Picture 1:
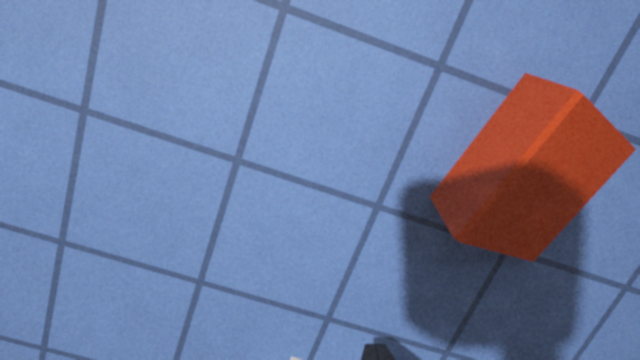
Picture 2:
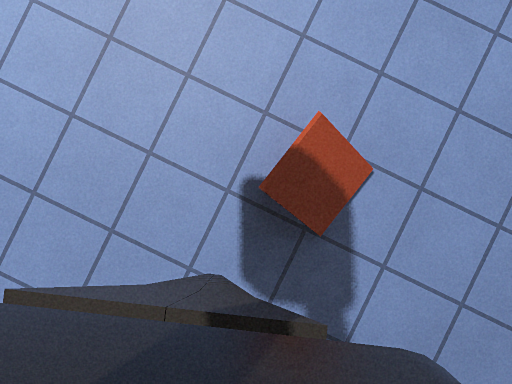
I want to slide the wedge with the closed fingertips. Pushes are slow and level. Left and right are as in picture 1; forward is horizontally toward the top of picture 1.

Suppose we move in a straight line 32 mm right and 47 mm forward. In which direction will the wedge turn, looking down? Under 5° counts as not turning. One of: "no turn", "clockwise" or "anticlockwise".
no turn
